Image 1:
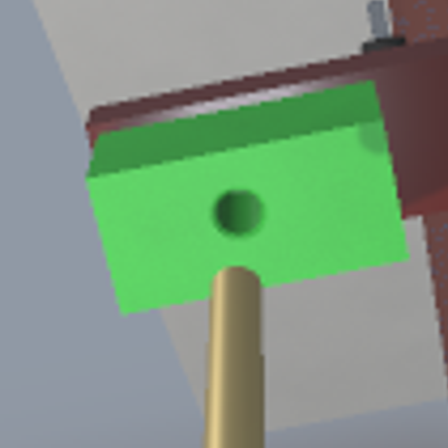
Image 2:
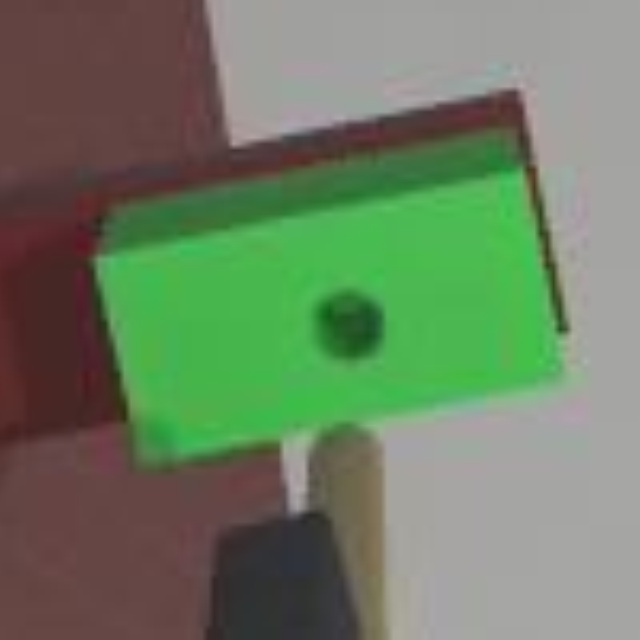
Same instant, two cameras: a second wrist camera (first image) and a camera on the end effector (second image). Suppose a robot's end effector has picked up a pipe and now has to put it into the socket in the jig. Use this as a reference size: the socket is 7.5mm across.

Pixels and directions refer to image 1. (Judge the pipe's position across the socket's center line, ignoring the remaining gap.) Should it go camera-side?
No.
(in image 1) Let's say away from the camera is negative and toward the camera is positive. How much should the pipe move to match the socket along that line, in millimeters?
-2.1 mm
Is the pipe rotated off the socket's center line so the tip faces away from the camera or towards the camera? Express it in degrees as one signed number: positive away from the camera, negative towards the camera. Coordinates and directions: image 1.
-4.9
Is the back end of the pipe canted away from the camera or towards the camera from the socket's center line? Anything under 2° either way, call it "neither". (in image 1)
Away
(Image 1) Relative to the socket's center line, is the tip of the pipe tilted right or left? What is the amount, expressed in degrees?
0.2° left
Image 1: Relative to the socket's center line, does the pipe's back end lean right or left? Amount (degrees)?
0.2° right
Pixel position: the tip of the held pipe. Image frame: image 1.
(236, 288)
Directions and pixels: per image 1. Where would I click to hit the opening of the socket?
(239, 213)
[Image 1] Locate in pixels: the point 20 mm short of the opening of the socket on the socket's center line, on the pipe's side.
(237, 261)
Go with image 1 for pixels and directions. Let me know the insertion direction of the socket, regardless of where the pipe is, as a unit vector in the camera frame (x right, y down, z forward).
[-0.01, -0.35, 0.94]
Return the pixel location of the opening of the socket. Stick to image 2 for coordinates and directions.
(346, 329)
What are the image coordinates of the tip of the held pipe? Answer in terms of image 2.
(346, 460)
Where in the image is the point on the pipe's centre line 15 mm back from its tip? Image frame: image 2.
(345, 505)
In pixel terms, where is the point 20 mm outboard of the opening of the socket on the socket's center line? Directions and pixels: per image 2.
(345, 388)
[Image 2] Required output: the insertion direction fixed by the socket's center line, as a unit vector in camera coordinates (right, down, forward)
[-0.01, -0.19, 0.98]
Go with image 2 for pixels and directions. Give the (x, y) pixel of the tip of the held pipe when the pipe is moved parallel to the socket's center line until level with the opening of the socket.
(347, 348)
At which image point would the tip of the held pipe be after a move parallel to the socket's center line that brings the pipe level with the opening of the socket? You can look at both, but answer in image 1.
(238, 200)
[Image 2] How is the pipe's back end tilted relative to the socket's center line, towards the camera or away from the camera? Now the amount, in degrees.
4.9° towards
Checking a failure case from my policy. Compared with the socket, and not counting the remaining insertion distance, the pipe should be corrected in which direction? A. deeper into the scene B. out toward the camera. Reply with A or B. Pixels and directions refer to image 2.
B
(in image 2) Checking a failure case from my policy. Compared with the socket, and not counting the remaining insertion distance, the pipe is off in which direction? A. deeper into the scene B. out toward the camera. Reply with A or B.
A
